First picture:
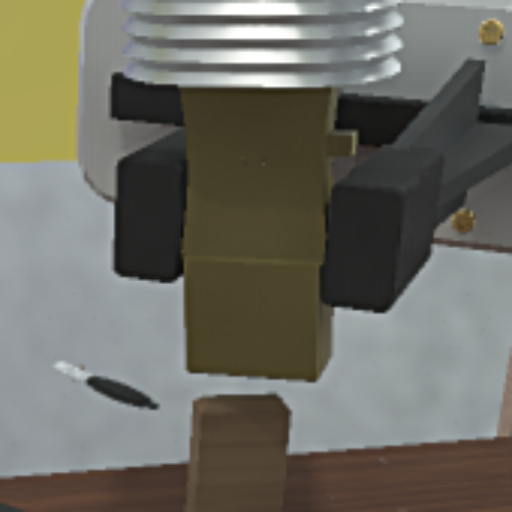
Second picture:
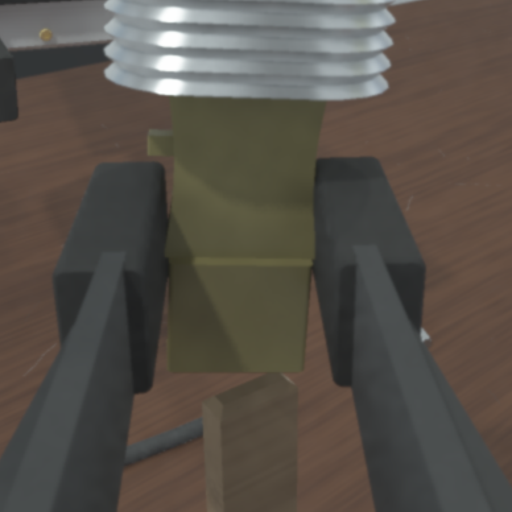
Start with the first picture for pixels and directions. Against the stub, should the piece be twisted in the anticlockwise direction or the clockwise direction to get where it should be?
anticlockwise
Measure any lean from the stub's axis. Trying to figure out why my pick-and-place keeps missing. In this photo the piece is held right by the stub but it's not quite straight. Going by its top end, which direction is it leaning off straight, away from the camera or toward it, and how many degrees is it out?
Toward the camera, 3°
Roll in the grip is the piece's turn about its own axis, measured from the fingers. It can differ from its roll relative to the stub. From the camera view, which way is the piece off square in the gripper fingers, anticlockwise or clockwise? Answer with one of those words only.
anticlockwise
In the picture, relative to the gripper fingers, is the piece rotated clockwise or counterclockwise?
It's rotated counterclockwise.
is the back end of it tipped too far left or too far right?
left
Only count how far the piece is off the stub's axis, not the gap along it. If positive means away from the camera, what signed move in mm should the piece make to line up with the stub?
+1.4 mm
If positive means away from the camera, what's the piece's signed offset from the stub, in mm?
-1.4 mm
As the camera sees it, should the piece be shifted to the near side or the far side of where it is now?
the far side
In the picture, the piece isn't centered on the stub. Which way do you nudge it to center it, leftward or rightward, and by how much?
Leftward, 2.2 mm
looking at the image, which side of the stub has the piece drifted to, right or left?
right
